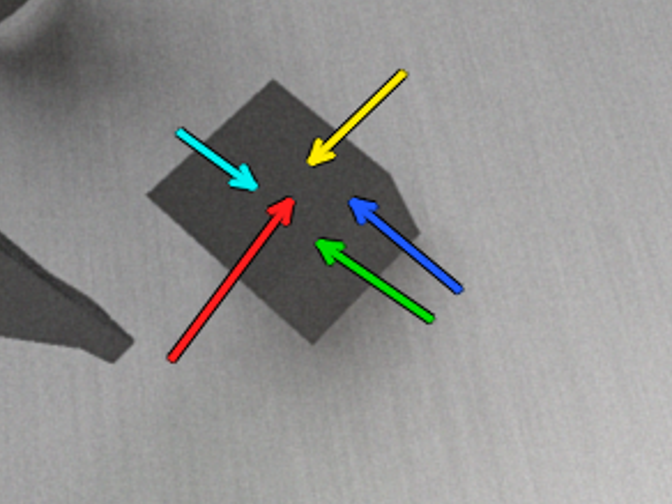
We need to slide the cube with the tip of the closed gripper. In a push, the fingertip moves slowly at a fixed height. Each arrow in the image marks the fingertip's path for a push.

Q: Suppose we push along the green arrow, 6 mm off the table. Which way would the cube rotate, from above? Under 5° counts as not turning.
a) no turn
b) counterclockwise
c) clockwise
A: a
